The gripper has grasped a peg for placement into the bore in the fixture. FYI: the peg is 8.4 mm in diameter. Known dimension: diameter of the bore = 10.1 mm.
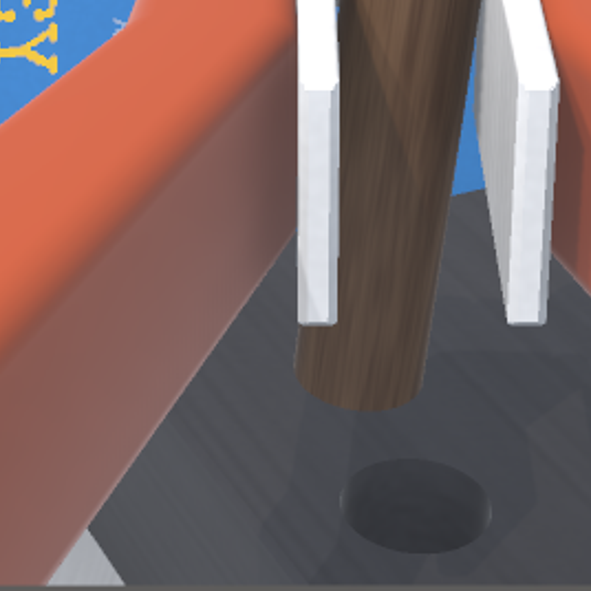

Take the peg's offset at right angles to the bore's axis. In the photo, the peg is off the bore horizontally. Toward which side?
The left side

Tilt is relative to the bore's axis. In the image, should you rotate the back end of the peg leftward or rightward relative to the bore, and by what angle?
Leftward, 3°

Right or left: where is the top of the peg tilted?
right
